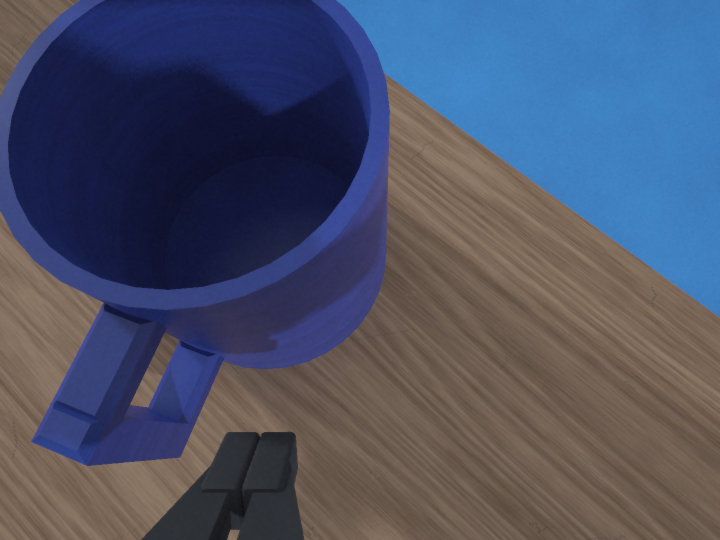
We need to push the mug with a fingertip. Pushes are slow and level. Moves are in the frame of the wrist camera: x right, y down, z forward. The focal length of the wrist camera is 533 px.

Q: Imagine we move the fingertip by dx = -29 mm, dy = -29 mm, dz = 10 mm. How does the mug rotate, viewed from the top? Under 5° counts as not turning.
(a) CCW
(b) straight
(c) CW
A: c

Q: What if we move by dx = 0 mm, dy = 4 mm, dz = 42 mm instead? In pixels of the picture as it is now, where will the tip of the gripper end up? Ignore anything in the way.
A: (290, 412)
